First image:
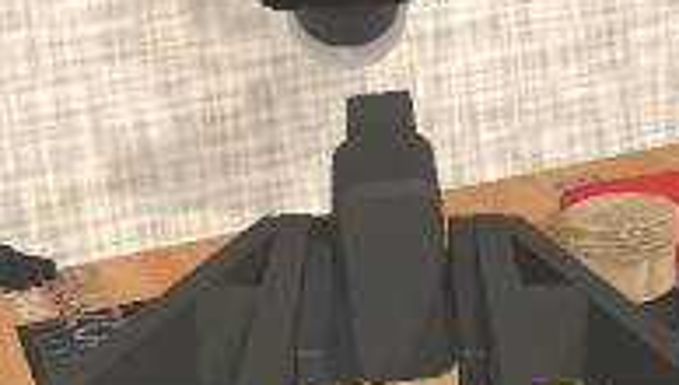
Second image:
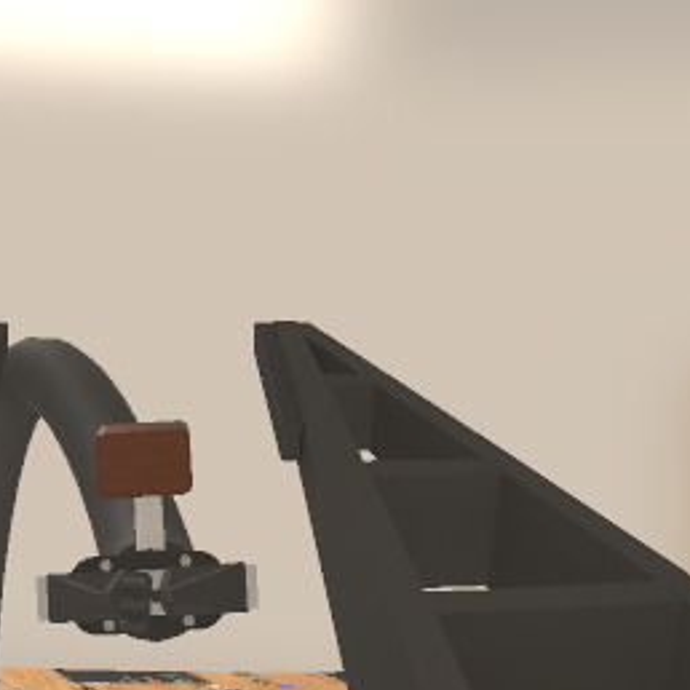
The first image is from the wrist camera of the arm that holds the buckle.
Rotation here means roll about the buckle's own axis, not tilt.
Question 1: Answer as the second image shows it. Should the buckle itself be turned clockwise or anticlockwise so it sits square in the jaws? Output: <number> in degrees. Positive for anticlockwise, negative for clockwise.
+6
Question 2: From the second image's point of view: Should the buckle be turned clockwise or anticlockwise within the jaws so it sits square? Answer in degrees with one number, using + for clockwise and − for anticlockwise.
-6
